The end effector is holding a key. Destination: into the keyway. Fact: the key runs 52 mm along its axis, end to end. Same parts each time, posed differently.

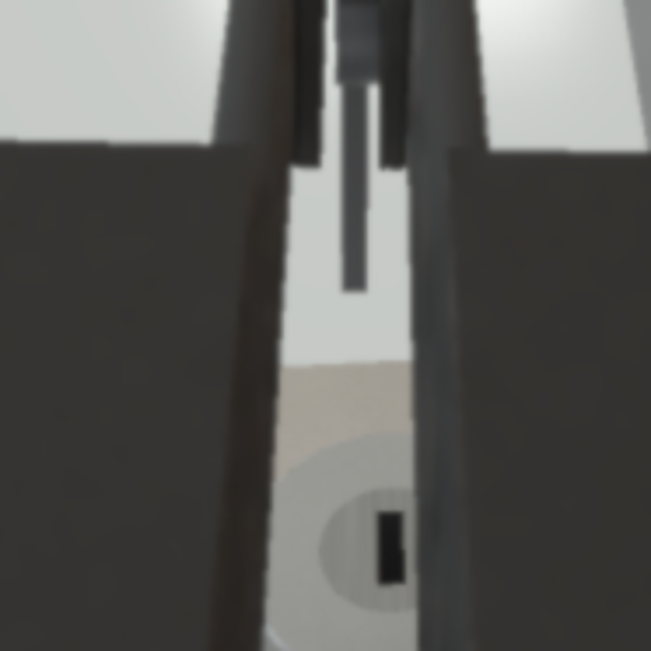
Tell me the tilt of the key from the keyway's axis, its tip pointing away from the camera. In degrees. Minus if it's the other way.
-1
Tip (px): (353, 284)
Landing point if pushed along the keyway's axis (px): (372, 497)
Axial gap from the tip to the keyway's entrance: 28.6 mm

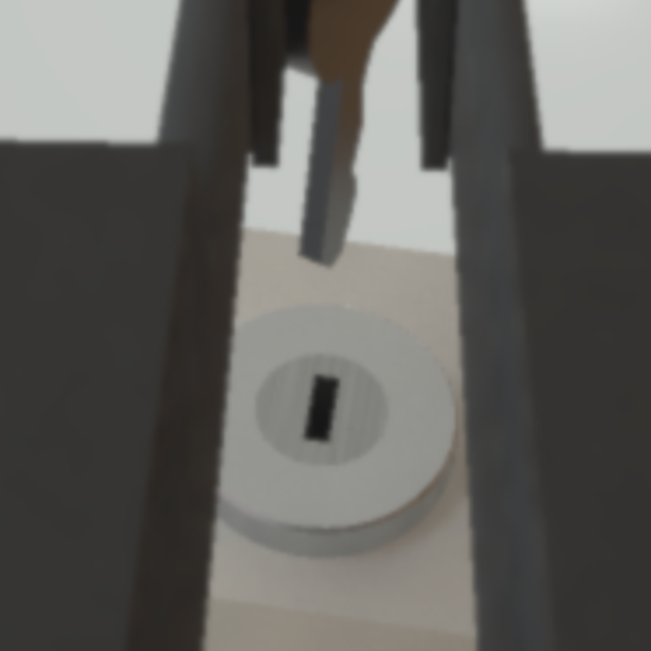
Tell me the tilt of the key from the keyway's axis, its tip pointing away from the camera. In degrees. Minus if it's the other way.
0
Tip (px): (325, 255)
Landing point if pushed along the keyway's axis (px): (314, 437)
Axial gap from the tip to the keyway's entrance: 26.3 mm

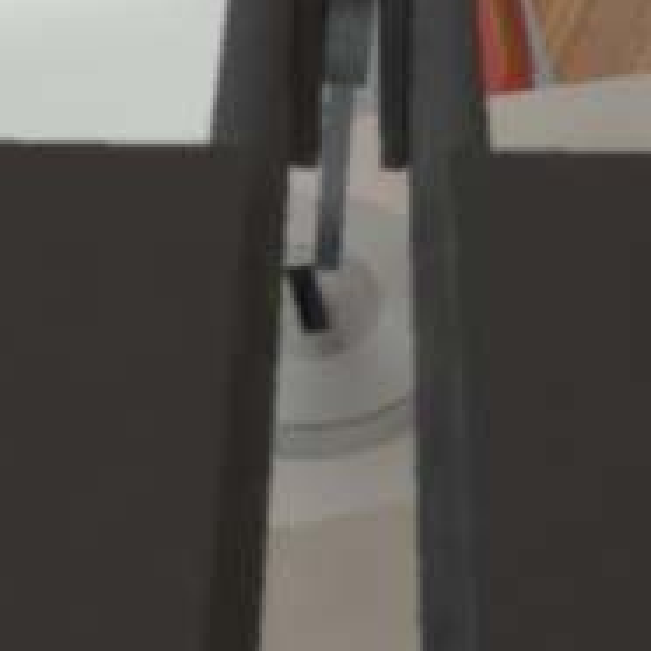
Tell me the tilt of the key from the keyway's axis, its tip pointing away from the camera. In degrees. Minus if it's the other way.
-1
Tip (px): (326, 261)
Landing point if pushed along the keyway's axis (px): (326, 284)
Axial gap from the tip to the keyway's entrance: 2.9 mm

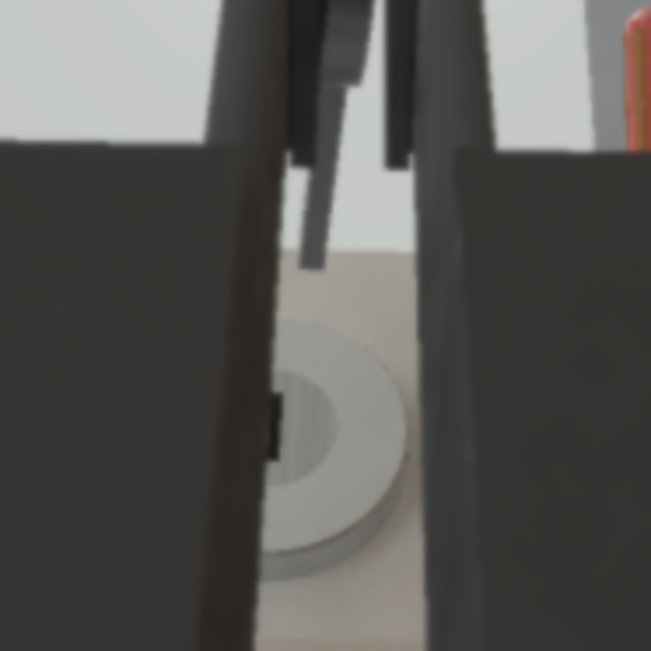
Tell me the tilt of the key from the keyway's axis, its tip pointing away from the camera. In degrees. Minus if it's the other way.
-1
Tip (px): (309, 261)
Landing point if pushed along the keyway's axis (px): (309, 427)
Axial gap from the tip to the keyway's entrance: 24.1 mm

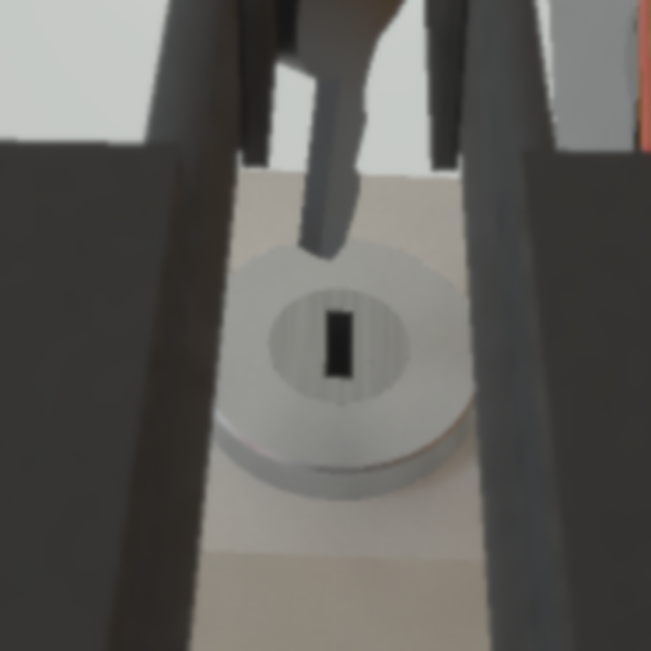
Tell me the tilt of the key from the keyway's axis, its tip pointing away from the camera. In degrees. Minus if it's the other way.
1
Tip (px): (327, 247)
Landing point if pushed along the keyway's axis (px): (322, 339)
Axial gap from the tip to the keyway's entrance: 12.8 mm

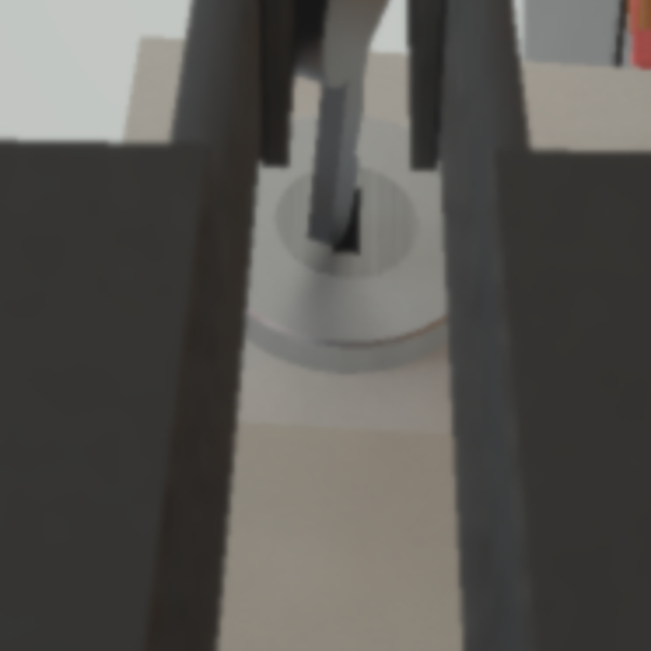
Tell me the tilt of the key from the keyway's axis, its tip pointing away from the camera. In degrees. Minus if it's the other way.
0
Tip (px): (331, 232)
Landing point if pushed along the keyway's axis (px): (329, 244)
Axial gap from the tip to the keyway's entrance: 1.8 mm

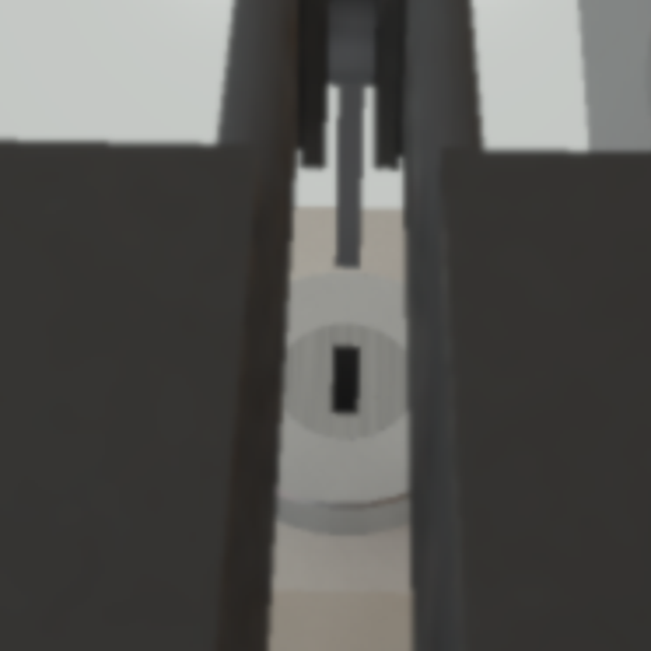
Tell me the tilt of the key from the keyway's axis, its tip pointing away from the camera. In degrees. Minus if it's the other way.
0
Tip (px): (348, 259)
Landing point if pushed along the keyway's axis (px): (345, 379)
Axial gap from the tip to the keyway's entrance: 16.7 mm
